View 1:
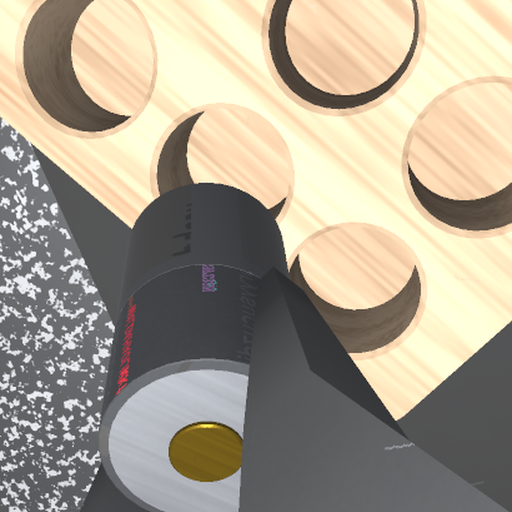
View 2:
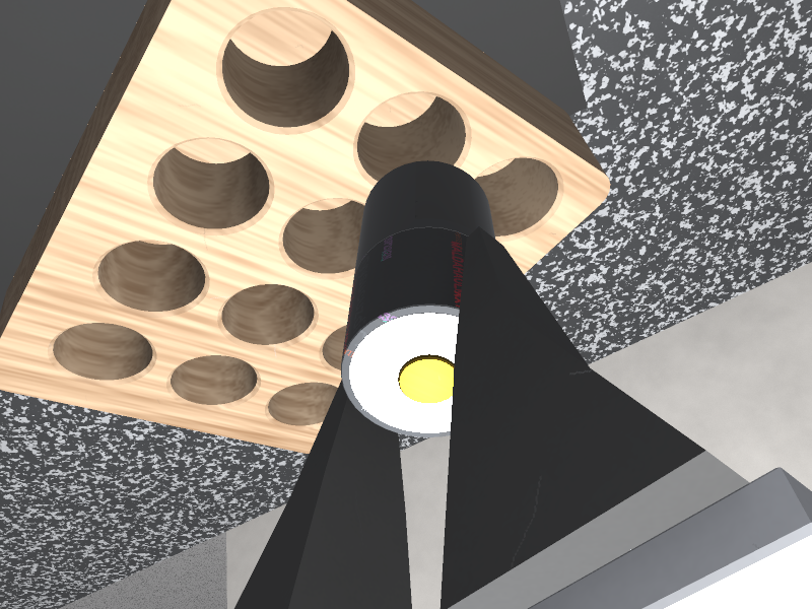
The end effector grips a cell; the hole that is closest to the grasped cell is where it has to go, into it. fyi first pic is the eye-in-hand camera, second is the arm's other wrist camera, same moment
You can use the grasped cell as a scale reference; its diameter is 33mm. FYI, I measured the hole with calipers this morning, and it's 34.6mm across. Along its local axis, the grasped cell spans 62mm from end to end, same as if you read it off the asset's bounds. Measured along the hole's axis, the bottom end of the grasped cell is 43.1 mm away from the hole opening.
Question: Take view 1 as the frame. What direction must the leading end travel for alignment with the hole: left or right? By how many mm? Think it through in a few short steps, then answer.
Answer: Leading end at [205, 255], hole at [220, 179]
Gap along the axis ≈ 43.1 mm
Pushed straight in, it lands at [238, 210]
Its miss has a component of 18.4 px right
Scale that way ≈ 3.86 px/mm
Offset = 18.4 / 3.86 = 4.8 mm
Final answer: left, 4.8 mm

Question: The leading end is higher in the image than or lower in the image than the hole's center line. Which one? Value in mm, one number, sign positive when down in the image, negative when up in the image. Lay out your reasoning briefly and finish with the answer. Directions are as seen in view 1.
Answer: Leading end at [205, 255], hole at [220, 179]
Gap along the axis ≈ 43.1 mm
Pushed straight in, it lands at [238, 210]
Its miss has a component of 30.0 px down in the image
Scale that way ≈ 3.91 px/mm
Offset = 30.0 / 3.91 = 7.7 mm
Final answer: +7.7

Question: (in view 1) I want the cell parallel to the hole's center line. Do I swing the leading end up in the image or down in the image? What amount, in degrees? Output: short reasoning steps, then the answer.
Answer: Leading end at [205, 255]
50 mm back along its center line: [206, 403]
If it were straight, that would be at [142, 341]
The difference has a component of 62.7 px down in the image
At about 5.77 px/mm, that's 62.7 / 5.77 = 10.9 mm
Its rear end leans asin(10.9 / 50) = 13° that way, so its leading end points up in the image
Final answer: down, 13 degrees

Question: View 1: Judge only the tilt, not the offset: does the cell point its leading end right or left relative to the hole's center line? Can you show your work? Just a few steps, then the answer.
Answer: Leading end at [205, 255]
50 mm back along its center line: [206, 403]
If it were straight, that would be at [142, 341]
The difference has a component of 60.9 px right
At about 6.15 px/mm, that's 60.9 / 6.15 = 9.9 mm
Its rear end leans asin(9.9 / 50) = 11° that way, so its leading end points left
Final answer: left
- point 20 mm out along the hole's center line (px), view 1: [205, 195]
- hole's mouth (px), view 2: [412, 146]
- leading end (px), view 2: [426, 219]
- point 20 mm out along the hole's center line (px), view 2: [426, 185]
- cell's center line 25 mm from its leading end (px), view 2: [427, 271]
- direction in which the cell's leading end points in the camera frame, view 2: [0.02, -0.58, 0.81]
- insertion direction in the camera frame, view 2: [-0.19, -0.73, 0.66]
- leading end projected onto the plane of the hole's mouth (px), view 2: [397, 126]

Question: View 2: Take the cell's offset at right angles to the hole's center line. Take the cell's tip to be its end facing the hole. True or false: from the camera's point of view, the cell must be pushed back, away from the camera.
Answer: True

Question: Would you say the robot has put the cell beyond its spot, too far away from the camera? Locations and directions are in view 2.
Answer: No

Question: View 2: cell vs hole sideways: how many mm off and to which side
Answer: 2.7 mm, left

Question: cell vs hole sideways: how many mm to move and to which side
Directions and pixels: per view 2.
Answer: 2.7 mm, right
